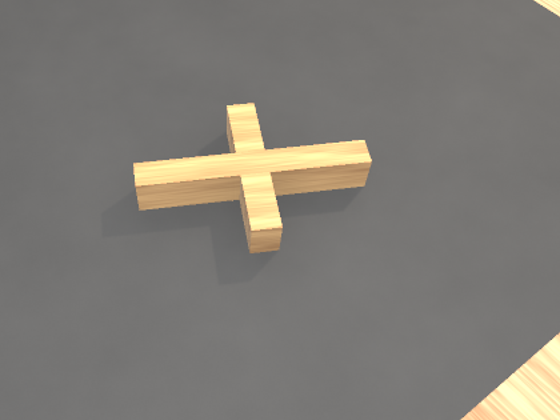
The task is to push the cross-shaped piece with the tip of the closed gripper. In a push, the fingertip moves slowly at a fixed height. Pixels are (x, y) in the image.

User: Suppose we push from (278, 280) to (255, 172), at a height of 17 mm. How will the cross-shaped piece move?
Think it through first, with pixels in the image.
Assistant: In the image, it goes mostly up.
The center of mass is at (251, 175). Projected to the push's height, it's at (252, 167).
The push's line passes through the center of mass.
Pushing up, through the center of mass, slides it with almost no turn.
Answer: It slides along with almost no turn.
